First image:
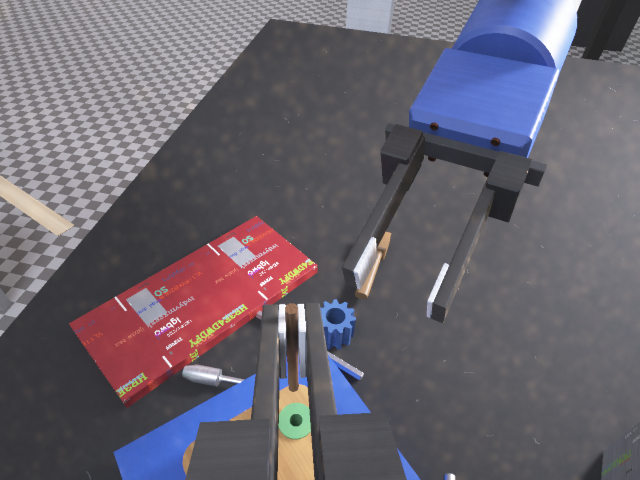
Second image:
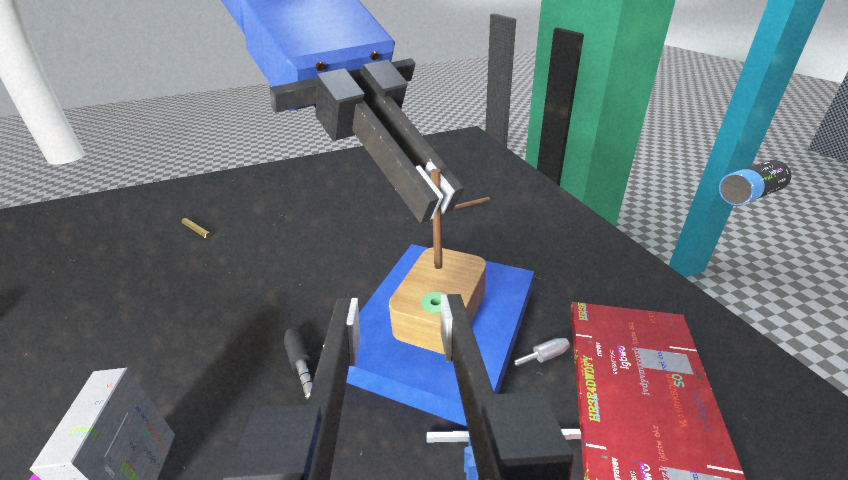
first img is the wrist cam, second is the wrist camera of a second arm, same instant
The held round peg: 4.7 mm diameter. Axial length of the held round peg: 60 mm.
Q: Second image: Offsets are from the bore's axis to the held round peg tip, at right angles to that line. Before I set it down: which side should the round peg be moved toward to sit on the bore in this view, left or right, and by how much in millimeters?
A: Left, 2.4 millimeters

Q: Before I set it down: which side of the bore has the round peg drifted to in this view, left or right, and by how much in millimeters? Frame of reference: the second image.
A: Right, 2.4 millimeters

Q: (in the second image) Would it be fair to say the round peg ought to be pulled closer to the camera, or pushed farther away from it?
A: pushed

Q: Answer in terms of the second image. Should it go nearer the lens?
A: No

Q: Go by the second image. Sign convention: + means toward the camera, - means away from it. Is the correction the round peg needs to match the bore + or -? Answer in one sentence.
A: The correction is -.
